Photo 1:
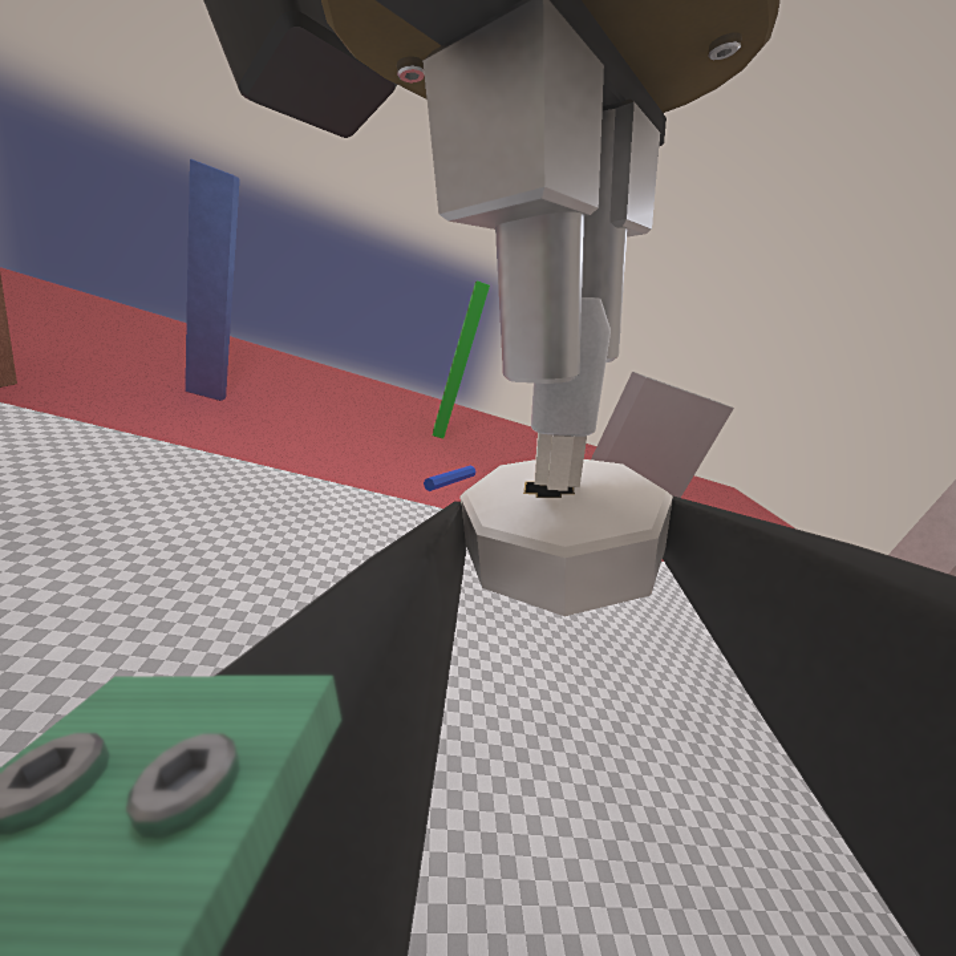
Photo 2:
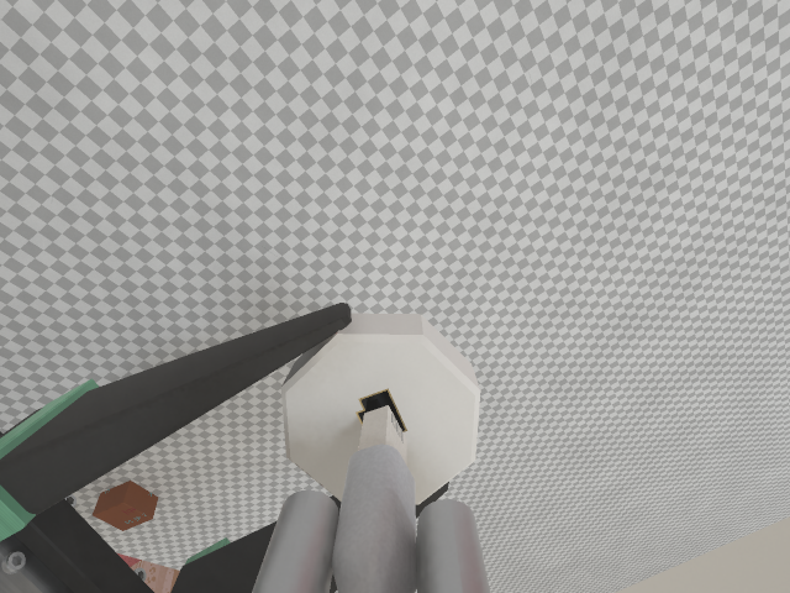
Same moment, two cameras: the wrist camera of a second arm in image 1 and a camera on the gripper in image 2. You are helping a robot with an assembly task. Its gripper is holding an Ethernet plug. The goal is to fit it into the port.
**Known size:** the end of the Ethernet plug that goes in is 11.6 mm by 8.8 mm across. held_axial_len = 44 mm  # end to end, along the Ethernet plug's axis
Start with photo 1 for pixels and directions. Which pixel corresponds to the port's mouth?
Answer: (548, 487)

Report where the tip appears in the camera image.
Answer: (556, 480)

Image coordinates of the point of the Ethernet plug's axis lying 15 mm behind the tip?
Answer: (562, 427)

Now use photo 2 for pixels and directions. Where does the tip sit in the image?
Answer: (385, 426)

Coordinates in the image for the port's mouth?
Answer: (383, 415)

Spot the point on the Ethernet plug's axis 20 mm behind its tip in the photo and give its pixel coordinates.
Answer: (380, 489)

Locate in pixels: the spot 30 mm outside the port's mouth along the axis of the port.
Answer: (376, 503)

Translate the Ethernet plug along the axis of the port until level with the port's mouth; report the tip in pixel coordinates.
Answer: (386, 421)

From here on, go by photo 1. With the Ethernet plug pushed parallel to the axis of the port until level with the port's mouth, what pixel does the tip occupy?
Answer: (556, 487)

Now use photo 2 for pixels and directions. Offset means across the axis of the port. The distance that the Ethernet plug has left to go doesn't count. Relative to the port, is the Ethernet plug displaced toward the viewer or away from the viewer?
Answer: Away from the viewer

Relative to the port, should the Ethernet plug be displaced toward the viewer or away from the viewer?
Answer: Toward the viewer

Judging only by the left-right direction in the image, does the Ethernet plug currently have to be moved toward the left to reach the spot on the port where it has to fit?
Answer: Yes

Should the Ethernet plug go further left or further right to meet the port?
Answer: left

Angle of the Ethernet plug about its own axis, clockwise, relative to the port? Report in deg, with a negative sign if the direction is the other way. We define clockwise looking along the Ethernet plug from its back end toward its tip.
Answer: -1.7

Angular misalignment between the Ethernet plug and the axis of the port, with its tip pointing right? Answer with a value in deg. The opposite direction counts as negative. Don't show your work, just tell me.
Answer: 0.4

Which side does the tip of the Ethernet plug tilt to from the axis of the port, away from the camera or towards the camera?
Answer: towards
